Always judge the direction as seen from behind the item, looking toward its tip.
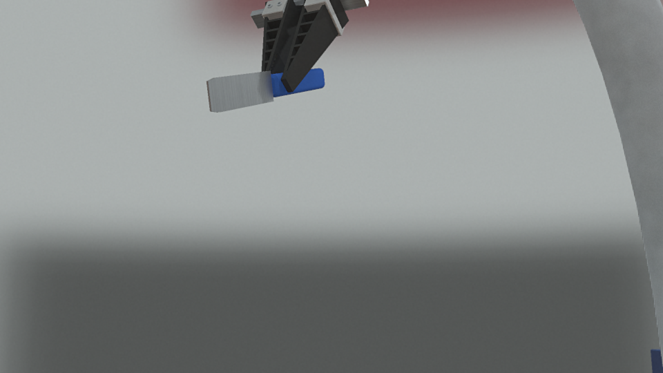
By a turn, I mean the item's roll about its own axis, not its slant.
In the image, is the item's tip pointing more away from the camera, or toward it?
toward
